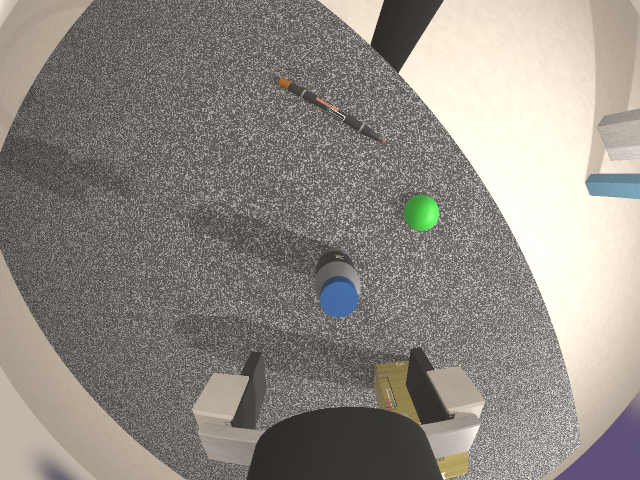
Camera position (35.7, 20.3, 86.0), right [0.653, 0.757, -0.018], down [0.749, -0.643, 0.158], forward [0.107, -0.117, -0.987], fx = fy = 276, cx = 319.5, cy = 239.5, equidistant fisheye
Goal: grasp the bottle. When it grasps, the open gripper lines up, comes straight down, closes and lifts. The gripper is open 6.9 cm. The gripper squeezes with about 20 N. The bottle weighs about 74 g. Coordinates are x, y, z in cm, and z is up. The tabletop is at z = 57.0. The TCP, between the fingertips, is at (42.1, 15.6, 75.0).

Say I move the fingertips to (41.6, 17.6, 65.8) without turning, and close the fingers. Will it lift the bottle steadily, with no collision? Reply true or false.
true

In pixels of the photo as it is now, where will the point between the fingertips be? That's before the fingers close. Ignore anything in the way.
(348, 280)

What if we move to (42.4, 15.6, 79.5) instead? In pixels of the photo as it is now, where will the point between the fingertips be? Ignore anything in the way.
(346, 447)

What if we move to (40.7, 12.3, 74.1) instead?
(270, 375)
